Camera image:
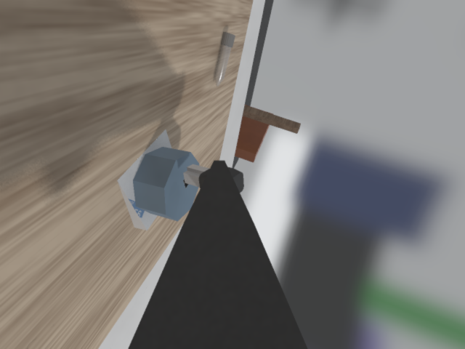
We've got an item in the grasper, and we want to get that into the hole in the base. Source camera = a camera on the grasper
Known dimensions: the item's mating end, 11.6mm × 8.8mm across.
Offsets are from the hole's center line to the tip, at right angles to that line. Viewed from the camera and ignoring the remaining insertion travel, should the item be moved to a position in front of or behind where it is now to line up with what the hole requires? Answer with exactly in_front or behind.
behind

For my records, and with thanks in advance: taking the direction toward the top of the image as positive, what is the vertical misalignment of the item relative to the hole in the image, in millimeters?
+2.9 mm

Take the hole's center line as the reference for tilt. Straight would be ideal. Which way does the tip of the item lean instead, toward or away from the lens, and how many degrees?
Away from the lens, 17°

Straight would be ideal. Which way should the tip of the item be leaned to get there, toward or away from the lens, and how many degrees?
Toward the lens, 17°

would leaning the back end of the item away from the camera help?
yes

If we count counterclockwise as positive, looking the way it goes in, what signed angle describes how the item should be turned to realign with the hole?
17°
